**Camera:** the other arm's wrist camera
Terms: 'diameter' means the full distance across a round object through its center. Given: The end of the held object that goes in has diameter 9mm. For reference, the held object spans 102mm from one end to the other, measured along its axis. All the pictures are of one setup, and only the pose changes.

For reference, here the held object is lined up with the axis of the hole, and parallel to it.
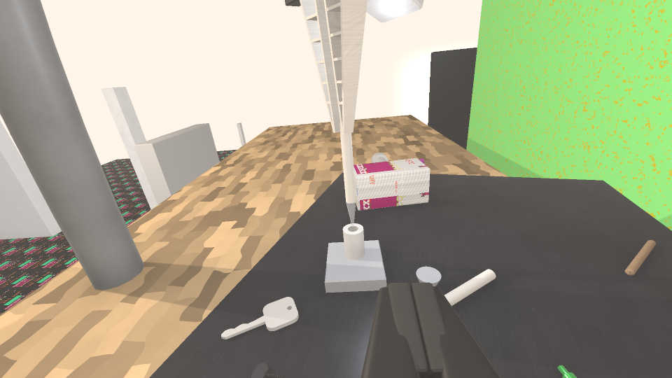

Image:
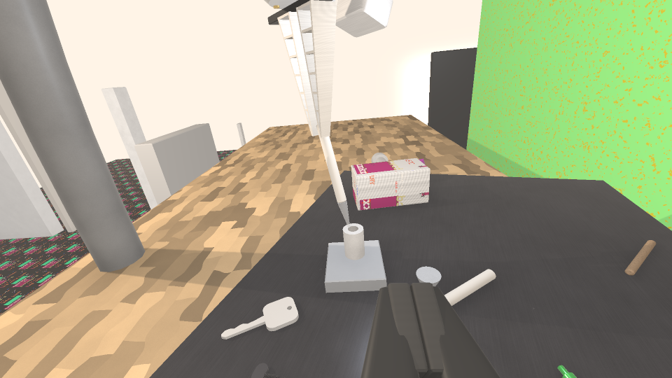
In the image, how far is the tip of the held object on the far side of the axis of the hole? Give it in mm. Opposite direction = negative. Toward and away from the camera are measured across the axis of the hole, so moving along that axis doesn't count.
0

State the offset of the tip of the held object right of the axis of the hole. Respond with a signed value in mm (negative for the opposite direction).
-4
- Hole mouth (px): (353, 228)
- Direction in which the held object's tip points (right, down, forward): [0.27, 0.96, 0.09]
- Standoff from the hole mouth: 2 mm

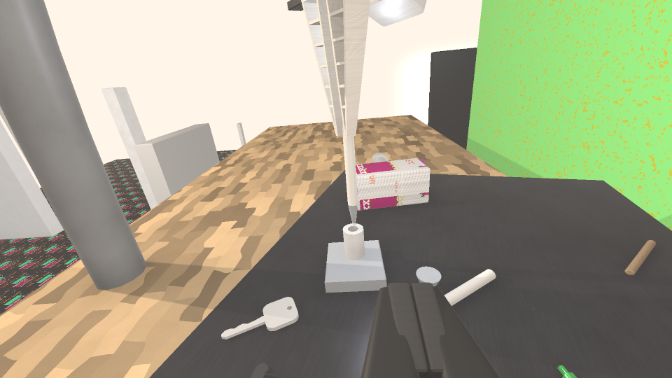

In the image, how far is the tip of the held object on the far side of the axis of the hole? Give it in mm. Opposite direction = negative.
1

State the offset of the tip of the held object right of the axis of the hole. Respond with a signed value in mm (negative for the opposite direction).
1
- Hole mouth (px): (353, 228)
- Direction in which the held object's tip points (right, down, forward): [0.09, 0.91, 0.40]
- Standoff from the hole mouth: 0 mm

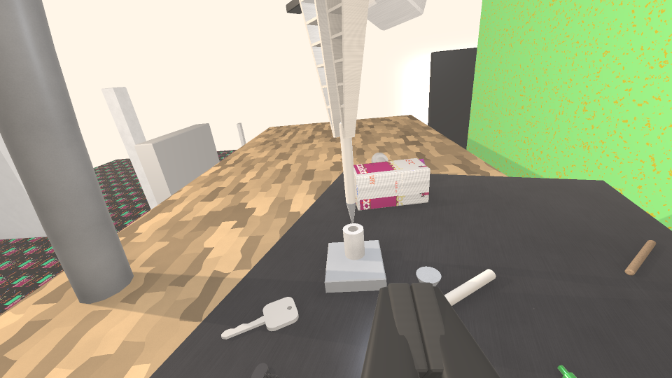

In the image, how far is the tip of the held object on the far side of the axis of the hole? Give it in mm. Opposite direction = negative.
7
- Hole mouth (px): (353, 228)
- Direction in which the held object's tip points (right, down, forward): [0.09, 0.84, 0.54]
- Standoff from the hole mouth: 2 mm

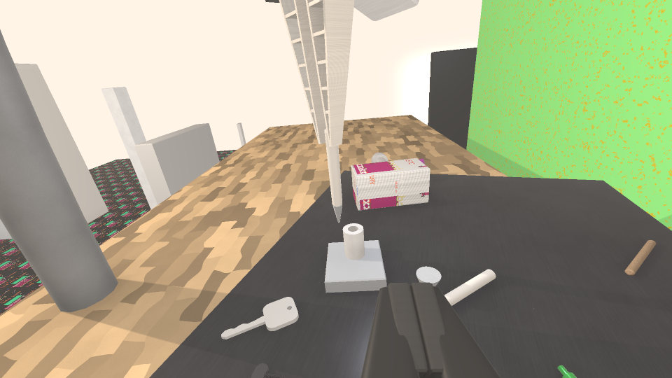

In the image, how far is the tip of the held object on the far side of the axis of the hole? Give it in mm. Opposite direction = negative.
4

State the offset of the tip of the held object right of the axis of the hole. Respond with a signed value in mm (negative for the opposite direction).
-13
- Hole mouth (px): (353, 228)
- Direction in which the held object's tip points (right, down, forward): [0.07, 0.74, 0.67]
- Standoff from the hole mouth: 6 mm

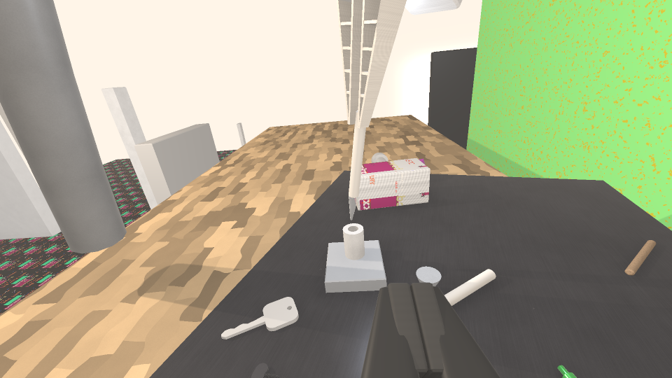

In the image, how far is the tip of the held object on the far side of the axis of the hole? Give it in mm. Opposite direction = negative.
1

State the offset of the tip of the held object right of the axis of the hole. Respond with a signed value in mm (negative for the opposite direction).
-1
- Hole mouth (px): (353, 228)
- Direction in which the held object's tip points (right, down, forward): [-0.06, 0.89, 0.46]
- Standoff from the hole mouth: 10 mm

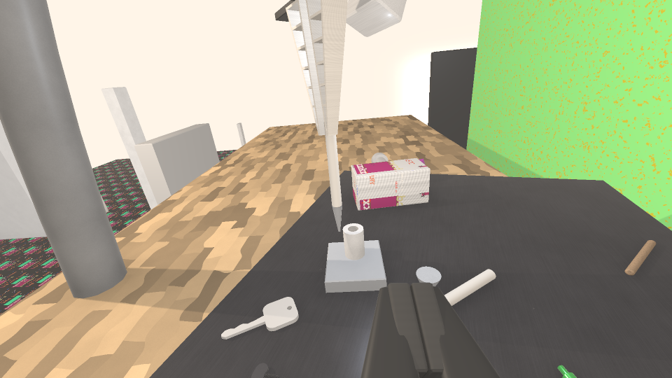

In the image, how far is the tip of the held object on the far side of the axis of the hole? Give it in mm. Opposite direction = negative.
-5

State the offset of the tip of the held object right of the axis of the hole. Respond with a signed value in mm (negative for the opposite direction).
-13
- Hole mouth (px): (353, 228)
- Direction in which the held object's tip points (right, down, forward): [0.09, 0.95, 0.29]
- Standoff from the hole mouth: 2 mm

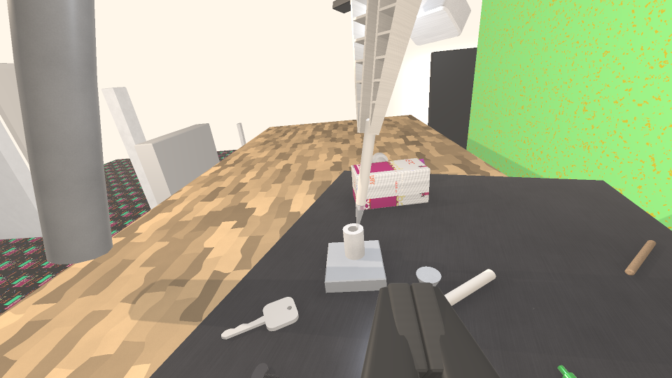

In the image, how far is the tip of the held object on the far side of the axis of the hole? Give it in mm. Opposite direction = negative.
-2

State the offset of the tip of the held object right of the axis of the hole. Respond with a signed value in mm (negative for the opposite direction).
4
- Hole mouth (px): (353, 228)
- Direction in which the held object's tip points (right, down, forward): [-0.08, 0.91, 0.41]
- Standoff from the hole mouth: 2 mm
